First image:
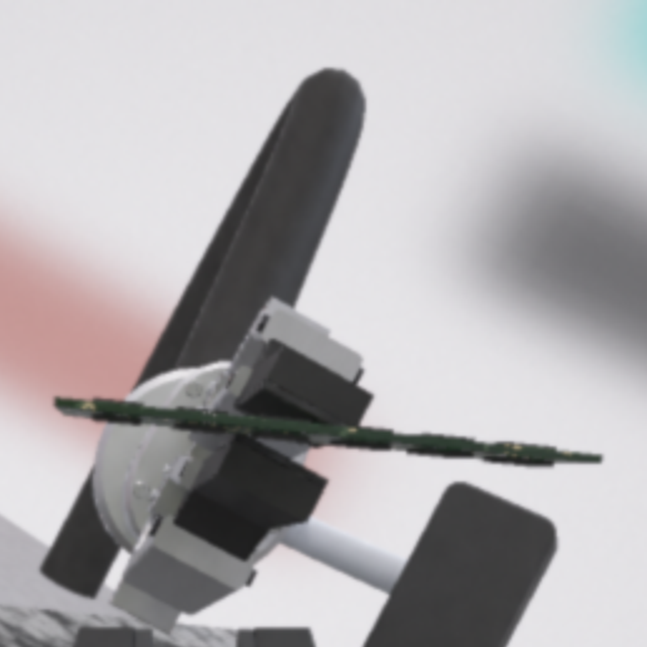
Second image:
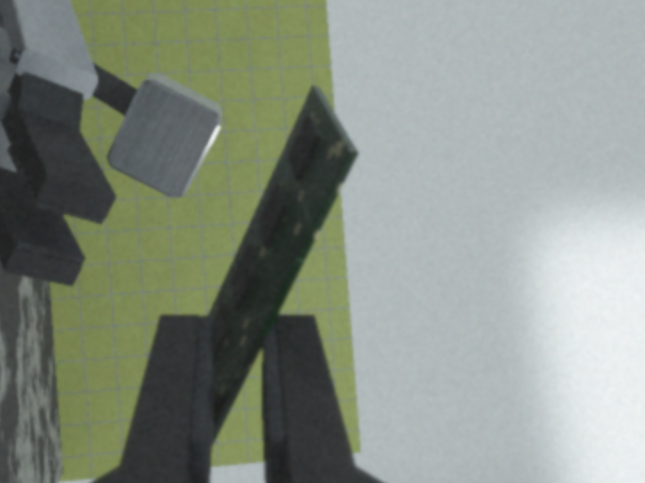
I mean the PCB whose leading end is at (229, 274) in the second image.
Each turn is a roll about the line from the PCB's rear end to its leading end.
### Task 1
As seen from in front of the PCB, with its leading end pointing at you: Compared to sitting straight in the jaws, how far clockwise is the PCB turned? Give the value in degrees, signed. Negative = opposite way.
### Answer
-22
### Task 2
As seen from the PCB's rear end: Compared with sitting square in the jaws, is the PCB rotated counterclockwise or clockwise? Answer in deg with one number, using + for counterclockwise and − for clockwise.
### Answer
-22
